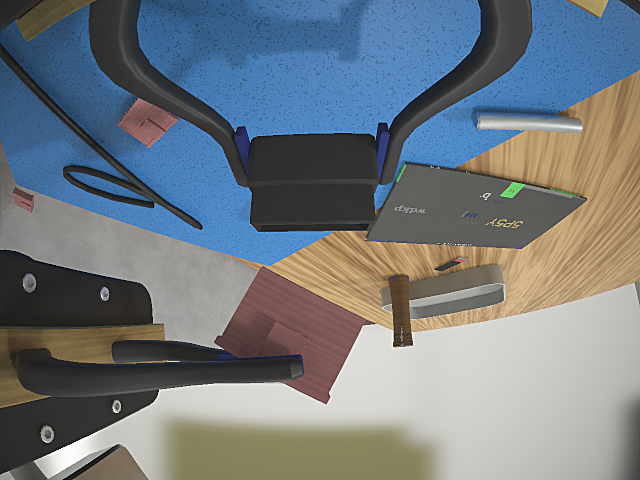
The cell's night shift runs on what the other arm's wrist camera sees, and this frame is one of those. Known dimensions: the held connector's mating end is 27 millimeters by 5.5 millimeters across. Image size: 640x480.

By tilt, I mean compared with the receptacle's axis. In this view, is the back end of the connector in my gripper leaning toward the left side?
Yes

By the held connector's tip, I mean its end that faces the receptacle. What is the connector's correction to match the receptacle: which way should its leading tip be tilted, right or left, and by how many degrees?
Left, 28 degrees

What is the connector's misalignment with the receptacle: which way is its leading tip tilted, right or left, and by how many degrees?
Right, 28 degrees

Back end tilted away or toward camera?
toward

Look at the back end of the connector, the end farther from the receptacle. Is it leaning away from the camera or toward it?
Toward it

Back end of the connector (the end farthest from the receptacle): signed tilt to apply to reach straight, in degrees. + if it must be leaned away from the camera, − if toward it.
9°
